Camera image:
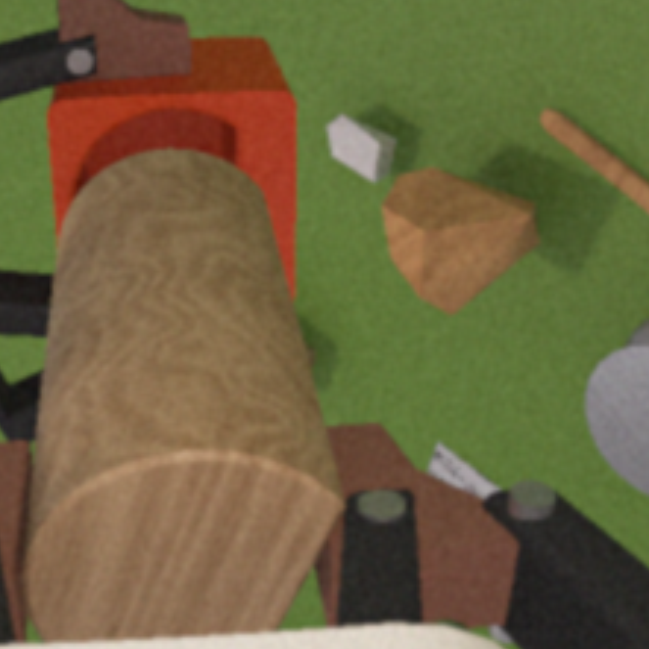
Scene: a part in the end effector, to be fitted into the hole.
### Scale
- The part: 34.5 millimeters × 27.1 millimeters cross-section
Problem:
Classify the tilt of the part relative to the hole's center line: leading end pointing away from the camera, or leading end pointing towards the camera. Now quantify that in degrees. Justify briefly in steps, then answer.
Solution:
Leading end at (170, 251)
50 mm back along its center line: (185, 444)
If it were straight, that would be at (184, 432)
The difference has a component of 12.0 px away from the camera
At about 7.18 px/mm, that's 12.0 / 7.18 = 1.7 mm
Its tail end leans asin(1.7 / 50) = 2° that way, so its leading end points towards the camera
Answer: 2° towards
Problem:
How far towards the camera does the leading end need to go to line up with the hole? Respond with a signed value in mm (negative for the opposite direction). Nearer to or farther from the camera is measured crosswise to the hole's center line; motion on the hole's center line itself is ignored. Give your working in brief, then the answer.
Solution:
Leading end at (170, 251), hole at (175, 210)
Gap along the axis ≈ 28.5 mm
Pushed straight in, it lands at (165, 185)
Its miss has a component of 25.3 px towards the camera
Scale that way ≈ 5.21 px/mm
Offset = 25.3 / 5.21 = 4.9 mm
Answer: -4.9
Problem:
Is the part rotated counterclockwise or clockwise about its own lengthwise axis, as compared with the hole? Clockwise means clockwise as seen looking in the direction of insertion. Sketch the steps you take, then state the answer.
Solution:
Across its leading end, its midline runs from (90, 228) to (248, 274)
Matched to the hole, that would run from (87, 256) to (254, 248)
So it's rolled about 21° clockwise
Answer: Clockwise
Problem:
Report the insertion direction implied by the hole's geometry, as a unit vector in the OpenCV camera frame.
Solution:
[-0.06, -0.53, 0.84]
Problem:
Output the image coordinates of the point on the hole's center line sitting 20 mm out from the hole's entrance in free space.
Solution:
(180, 256)
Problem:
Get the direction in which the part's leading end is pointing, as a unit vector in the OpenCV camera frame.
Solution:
[-0.07, -0.56, 0.83]
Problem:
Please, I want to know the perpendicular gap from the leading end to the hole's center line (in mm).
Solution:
5.1
